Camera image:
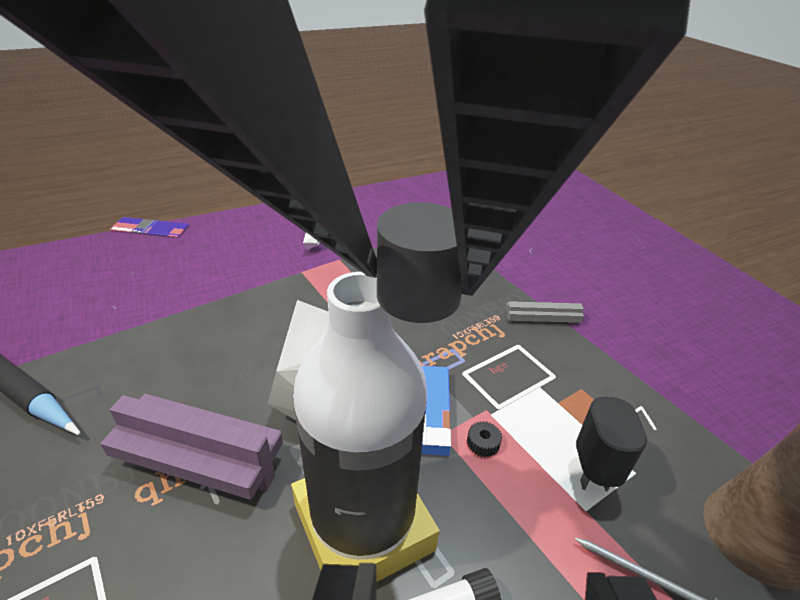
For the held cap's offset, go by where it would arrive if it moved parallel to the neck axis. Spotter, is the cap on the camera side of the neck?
Yes

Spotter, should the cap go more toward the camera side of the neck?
No

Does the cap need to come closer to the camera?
No.

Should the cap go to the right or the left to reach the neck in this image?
The left
